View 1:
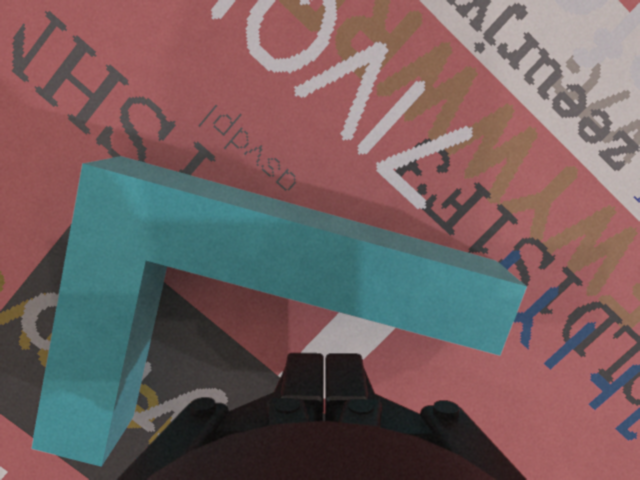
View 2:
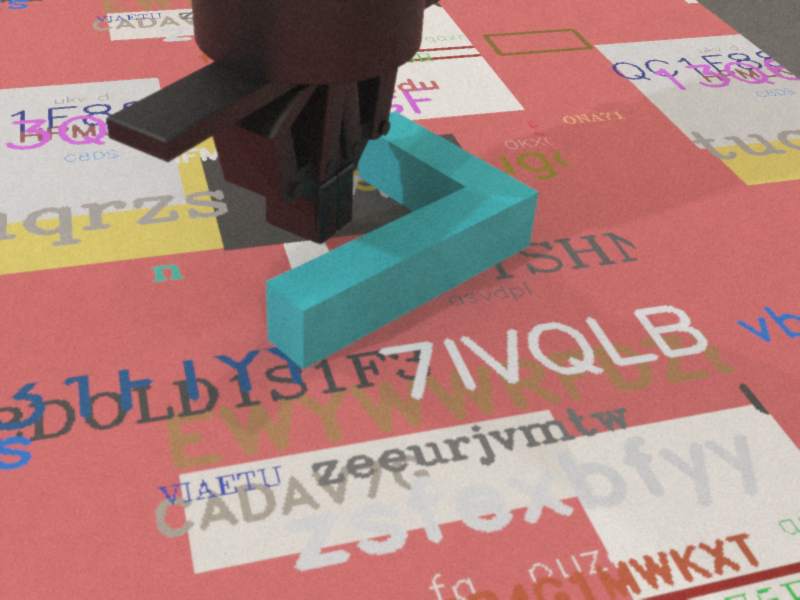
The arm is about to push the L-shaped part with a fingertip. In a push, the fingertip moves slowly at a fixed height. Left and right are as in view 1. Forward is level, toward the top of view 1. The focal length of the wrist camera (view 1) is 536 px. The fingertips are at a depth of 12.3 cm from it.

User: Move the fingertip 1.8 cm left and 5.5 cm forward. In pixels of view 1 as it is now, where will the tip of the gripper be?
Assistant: (237, 152)

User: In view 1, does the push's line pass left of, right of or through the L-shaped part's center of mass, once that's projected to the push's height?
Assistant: Right of it

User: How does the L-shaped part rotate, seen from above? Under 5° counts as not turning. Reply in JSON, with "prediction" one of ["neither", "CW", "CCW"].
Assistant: {"prediction": "CCW"}

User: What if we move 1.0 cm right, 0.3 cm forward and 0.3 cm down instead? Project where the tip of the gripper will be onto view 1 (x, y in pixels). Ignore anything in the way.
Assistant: (365, 375)

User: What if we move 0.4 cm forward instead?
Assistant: (324, 376)
